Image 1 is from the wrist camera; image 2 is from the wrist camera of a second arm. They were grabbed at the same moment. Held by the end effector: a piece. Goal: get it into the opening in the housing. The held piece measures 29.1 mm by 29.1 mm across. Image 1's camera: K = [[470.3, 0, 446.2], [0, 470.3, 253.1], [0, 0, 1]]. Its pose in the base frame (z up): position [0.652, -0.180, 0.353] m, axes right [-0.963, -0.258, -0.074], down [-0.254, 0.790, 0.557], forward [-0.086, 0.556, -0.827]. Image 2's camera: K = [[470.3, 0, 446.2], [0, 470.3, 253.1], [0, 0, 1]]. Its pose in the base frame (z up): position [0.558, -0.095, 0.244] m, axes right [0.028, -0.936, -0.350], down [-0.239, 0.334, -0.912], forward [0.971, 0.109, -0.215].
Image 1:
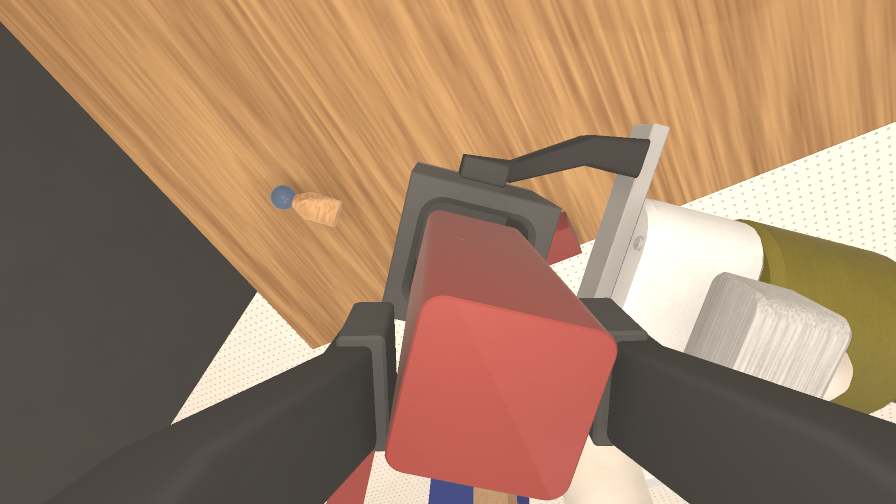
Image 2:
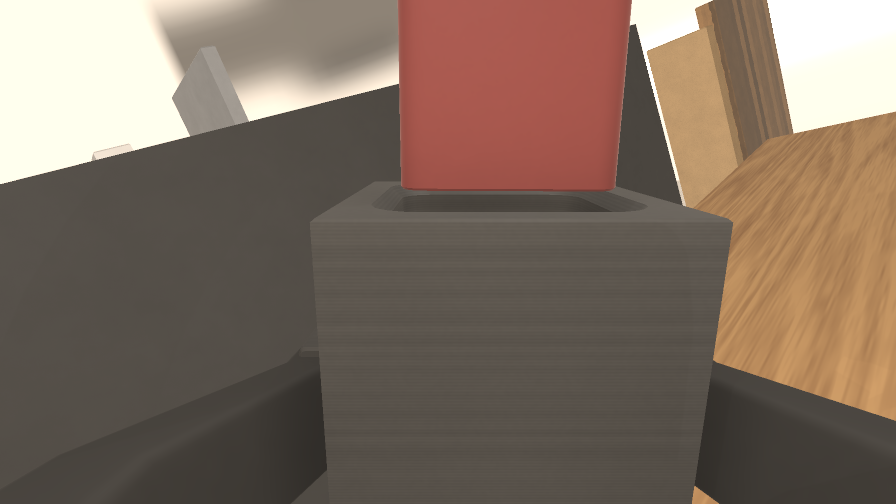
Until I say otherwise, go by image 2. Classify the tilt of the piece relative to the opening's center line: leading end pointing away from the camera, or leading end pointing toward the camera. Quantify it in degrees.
0°
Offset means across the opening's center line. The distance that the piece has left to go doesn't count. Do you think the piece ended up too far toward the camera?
No
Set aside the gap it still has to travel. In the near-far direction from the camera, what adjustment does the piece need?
Move it nearer the camera.
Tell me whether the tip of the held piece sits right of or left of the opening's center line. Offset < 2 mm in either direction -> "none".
none
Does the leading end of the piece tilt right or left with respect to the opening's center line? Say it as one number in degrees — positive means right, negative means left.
0
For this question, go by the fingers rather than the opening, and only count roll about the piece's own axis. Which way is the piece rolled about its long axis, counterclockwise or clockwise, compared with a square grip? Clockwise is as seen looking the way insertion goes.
Clockwise
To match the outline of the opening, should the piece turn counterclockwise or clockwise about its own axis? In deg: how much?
0°
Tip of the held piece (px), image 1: [465, 264]
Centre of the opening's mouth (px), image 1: [468, 263]
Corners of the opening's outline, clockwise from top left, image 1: [428, 199], [533, 225], [504, 323], [404, 300]
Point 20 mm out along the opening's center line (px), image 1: [473, 283]
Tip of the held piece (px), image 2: [498, 181]
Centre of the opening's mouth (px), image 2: [498, 194]
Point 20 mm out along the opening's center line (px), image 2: [502, 59]
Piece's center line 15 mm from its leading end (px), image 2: [501, 81]
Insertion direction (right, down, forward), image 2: [0.00, 0.97, 0.24]
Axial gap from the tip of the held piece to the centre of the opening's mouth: 2.0 mm
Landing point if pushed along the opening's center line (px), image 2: [498, 193]
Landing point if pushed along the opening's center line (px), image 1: [465, 262]
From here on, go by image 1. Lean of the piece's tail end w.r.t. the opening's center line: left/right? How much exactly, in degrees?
0°
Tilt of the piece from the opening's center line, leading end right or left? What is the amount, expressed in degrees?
0°
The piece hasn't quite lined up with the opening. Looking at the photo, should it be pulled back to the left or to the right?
It should be pulled back to the right.
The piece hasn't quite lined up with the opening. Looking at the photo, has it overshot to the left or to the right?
It has overshot to the left.
